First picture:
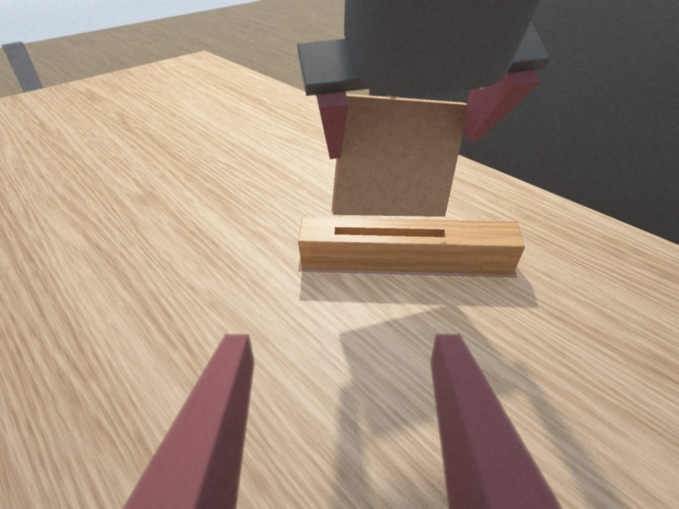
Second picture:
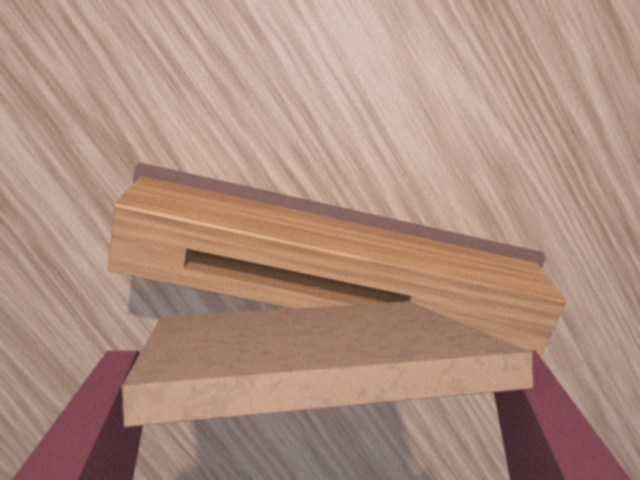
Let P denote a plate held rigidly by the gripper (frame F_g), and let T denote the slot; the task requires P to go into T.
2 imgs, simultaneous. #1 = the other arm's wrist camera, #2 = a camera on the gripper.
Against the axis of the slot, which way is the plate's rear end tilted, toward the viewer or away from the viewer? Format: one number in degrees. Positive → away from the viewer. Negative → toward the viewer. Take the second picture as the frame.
-22
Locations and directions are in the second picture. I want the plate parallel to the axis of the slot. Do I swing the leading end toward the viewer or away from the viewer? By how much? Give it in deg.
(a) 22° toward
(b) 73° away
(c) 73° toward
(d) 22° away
a
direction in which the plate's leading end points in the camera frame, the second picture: [-0.18, -0.04, 0.98]
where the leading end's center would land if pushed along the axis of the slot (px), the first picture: [387, 234]
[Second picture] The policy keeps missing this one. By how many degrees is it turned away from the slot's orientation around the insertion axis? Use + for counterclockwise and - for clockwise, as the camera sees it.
13°
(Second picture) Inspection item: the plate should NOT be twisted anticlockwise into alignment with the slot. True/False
True
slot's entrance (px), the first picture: [389, 232]
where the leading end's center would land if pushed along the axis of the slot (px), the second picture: [293, 289]
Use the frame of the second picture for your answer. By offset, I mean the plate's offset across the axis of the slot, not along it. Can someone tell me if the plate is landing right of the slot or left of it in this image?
It's landing left of it.
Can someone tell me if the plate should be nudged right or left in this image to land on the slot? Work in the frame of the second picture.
It should be nudged right.
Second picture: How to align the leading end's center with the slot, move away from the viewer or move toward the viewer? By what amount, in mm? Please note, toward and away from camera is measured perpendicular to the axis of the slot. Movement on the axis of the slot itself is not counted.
toward, 2.3 mm
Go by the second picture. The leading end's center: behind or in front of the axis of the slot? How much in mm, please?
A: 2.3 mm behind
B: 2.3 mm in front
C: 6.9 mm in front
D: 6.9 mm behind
A
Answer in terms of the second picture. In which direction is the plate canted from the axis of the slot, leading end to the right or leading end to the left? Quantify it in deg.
left, 8°
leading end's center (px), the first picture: [389, 214]
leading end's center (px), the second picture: [290, 320]
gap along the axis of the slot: 17.0 mm
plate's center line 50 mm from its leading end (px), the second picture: [327, 369]
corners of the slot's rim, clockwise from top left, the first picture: [334, 226], [444, 229], [445, 237], [334, 234]
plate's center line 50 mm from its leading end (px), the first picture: [403, 122]
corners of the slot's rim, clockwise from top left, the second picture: [186, 248], [412, 295], [405, 315], [183, 268]
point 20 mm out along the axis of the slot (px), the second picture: [296, 319]
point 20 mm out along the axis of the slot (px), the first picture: [391, 207]
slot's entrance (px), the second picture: [298, 282]
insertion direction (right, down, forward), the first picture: [0.02, 0.65, 0.76]
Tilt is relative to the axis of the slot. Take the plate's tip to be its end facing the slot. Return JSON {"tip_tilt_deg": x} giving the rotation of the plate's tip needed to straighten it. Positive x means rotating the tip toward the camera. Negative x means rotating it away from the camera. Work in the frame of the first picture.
{"tip_tilt_deg": -23}
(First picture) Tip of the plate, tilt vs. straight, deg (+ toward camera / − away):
23°
